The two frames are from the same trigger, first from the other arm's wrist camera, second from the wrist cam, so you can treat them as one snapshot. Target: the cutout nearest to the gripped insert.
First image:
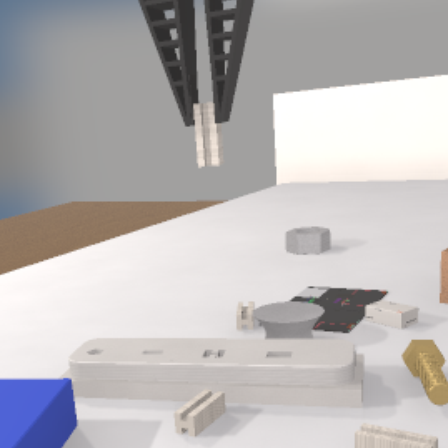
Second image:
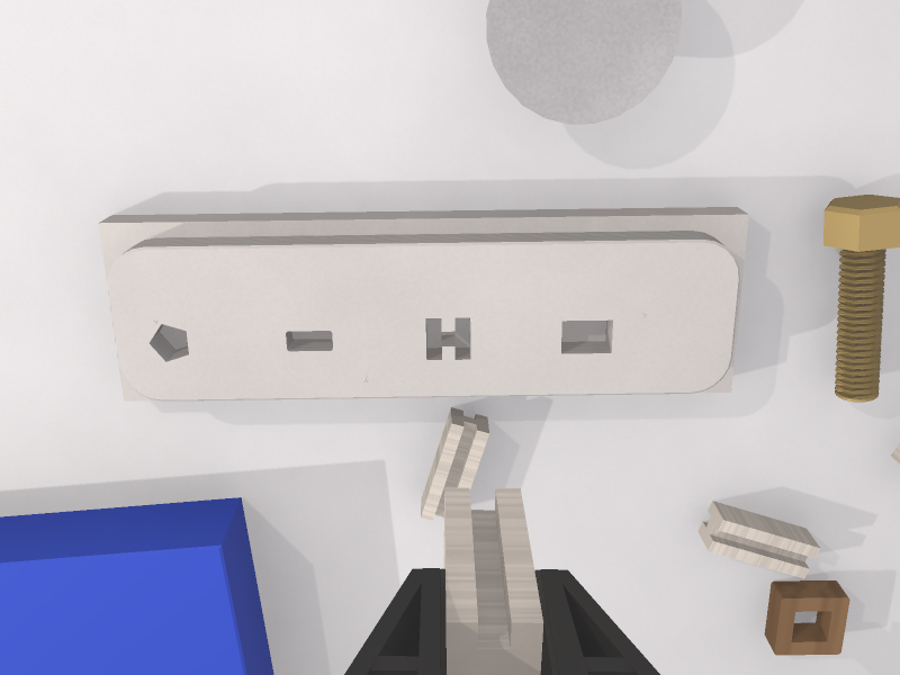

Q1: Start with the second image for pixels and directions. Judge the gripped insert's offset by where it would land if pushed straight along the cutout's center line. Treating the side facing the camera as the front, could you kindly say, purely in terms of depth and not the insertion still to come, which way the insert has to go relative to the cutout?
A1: Toward the back
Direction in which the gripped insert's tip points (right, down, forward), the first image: [0.11, 0.95, 0.29]
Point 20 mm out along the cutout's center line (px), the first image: [211, 313]
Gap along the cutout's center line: 88.1 mm
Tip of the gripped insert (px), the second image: [481, 521]
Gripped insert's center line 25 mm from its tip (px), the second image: [492, 649]
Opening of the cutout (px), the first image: [214, 353]
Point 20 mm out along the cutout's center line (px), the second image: [449, 372]
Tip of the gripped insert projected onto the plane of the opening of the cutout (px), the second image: [464, 310]
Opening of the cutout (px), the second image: [448, 339]
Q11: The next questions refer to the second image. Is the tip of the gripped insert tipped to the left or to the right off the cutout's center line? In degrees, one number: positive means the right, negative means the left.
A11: 0
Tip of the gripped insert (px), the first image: [211, 165]
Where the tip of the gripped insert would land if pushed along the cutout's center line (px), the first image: [224, 348]
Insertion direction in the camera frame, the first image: [0.11, 0.95, 0.29]
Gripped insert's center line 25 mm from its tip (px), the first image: [206, 107]
